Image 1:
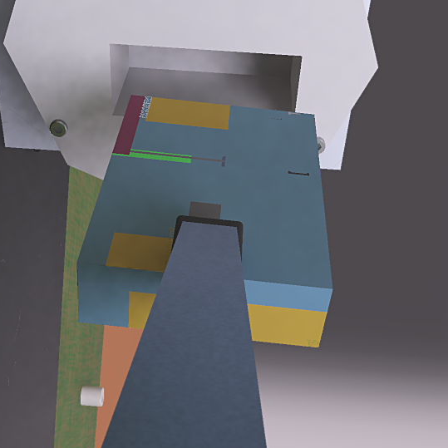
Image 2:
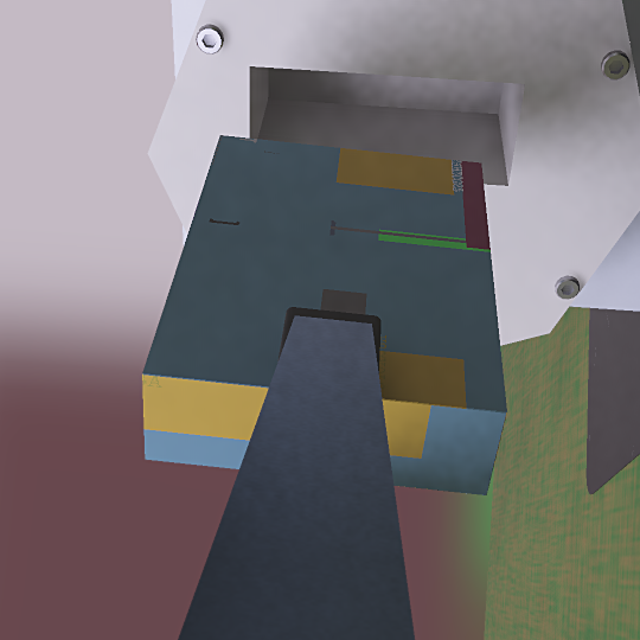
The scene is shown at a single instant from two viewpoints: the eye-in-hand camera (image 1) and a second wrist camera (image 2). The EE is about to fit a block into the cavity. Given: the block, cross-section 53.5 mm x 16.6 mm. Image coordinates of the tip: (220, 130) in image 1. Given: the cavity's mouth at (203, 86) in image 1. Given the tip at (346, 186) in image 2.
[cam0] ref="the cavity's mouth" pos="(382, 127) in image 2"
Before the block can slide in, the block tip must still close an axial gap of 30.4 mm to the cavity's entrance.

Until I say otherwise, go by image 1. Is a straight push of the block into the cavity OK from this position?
No. Turn the block 2° counterclockwise, as seen from its rear end. Shift the block 6.7 mm left. Then slide it straight in.
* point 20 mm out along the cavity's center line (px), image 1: (199, 113)
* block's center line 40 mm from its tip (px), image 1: (212, 201)
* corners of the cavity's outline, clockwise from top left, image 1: (109, 43), (302, 55), (293, 127), (112, 115)
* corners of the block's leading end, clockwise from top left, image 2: (220, 134), (481, 162), (467, 235), (218, 208)
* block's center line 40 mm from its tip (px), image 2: (336, 287)
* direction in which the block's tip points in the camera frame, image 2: [0.07, -0.65, 0.76]
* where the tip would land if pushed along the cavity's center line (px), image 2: (353, 125)
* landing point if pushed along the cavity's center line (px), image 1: (224, 88)
